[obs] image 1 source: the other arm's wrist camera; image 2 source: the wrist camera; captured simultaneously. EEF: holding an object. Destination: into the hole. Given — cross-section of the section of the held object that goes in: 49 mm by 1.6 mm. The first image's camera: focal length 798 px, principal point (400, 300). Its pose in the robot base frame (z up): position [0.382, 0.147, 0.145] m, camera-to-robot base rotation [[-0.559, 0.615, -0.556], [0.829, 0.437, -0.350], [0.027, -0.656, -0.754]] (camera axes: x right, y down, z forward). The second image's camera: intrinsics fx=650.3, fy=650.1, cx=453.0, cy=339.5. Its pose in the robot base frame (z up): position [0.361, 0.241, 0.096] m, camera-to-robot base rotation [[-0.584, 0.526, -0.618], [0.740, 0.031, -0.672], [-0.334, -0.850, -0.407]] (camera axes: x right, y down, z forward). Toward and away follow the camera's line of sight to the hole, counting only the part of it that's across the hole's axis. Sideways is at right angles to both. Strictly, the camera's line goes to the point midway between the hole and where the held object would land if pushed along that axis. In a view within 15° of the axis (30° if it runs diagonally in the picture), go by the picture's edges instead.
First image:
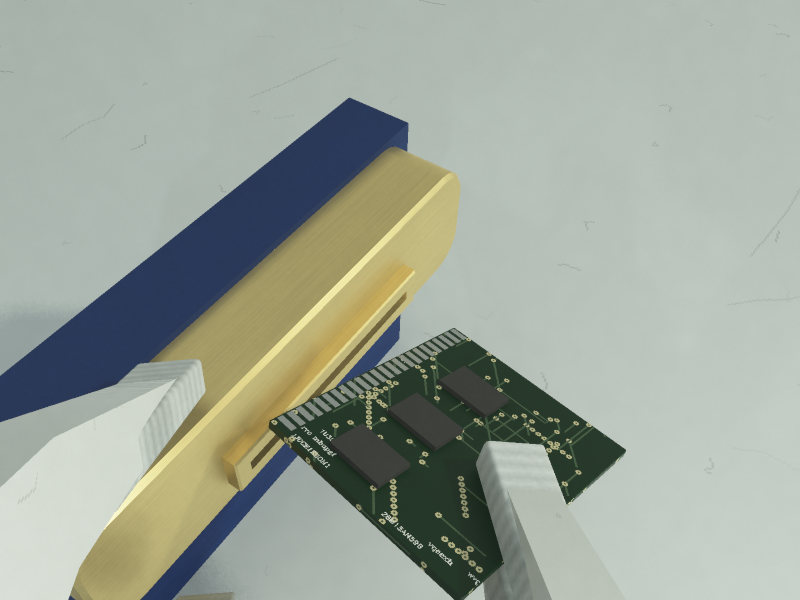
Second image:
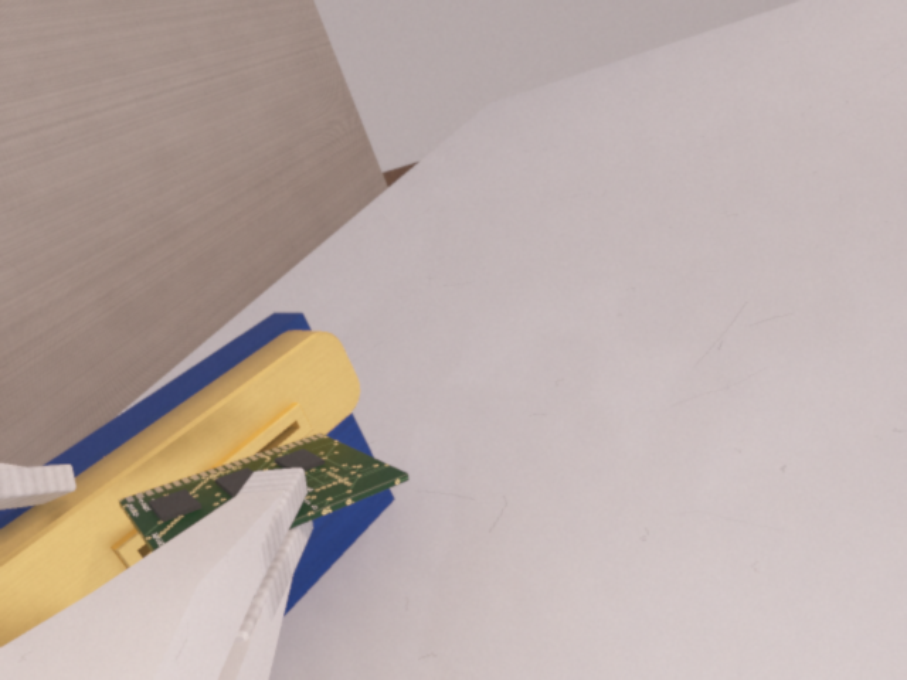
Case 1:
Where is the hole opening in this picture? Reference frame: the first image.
(335, 372)

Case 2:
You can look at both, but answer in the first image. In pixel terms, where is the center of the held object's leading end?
(370, 371)

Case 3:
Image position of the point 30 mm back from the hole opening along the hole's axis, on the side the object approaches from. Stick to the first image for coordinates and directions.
(466, 449)

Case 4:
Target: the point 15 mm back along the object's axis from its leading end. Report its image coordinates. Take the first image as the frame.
(430, 418)

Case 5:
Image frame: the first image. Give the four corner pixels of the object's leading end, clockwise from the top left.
(271, 418), (452, 327), (450, 333), (270, 425)

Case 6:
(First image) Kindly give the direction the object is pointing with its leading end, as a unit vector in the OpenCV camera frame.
[-0.72, -0.51, 0.47]

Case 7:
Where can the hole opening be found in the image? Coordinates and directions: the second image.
(226, 483)

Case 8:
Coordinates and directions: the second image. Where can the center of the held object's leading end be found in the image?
(228, 466)

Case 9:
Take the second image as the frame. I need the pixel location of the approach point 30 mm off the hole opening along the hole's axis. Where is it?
(294, 507)

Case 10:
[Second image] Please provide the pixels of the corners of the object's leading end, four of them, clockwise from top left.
(120, 498), (318, 433), (319, 439), (122, 505)

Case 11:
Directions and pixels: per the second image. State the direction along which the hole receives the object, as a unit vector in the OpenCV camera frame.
[-0.74, -0.03, 0.67]

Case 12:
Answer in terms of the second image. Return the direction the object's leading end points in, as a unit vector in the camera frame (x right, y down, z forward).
[-0.61, -0.09, 0.79]

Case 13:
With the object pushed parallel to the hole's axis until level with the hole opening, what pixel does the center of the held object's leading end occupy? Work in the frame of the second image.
(211, 460)

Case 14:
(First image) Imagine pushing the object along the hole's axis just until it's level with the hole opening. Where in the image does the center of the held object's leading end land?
(333, 350)

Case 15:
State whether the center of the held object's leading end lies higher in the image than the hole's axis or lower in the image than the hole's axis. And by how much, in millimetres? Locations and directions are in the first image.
Higher, 3.6 mm

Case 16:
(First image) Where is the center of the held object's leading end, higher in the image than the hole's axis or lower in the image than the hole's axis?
Higher

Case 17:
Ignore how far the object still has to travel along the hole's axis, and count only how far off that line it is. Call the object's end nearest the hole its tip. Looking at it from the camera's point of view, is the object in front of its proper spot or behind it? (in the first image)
front

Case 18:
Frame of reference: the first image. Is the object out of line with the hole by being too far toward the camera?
Yes

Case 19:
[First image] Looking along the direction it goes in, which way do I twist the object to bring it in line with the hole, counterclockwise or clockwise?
Twist it 19° counterclockwise.

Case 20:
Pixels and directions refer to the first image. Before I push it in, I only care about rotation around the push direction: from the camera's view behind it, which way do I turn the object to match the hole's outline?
Counterclockwise

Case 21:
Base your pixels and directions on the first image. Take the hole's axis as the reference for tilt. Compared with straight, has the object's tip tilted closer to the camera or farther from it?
Farther from the camera.

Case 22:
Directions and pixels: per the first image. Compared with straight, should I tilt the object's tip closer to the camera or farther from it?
Closer to the camera.

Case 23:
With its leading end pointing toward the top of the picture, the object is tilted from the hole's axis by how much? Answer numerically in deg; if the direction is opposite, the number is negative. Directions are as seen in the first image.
8

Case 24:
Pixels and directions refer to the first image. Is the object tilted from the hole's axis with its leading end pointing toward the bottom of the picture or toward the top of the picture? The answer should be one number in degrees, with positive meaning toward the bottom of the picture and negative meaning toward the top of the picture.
-8
